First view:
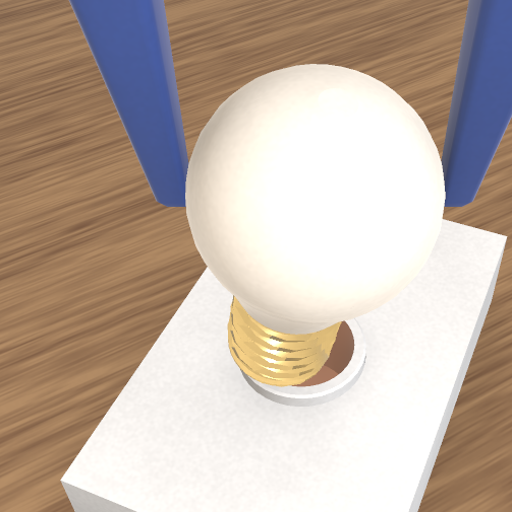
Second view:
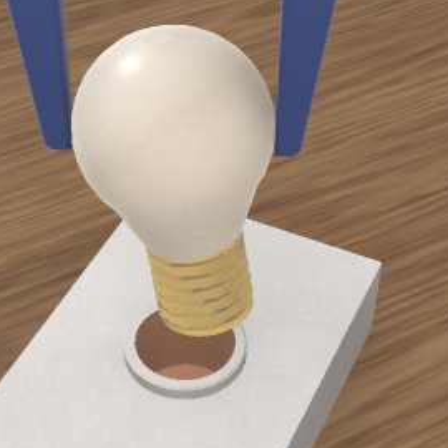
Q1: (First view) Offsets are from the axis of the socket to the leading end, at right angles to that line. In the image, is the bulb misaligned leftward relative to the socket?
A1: Yes
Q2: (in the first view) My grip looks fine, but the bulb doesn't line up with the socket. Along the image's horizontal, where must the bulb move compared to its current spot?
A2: To the right of it.
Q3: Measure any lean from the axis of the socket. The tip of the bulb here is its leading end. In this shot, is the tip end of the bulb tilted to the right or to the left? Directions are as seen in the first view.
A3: It's tilted to the left.
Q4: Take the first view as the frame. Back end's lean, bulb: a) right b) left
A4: a
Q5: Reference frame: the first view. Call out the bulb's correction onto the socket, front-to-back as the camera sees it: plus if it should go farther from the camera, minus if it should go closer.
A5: +3.4 mm
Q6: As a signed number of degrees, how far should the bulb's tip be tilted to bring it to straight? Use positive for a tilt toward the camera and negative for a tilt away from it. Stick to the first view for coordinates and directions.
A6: +8°
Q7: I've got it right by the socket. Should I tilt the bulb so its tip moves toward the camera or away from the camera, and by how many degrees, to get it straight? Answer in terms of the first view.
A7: Tip toward the camera, 8°
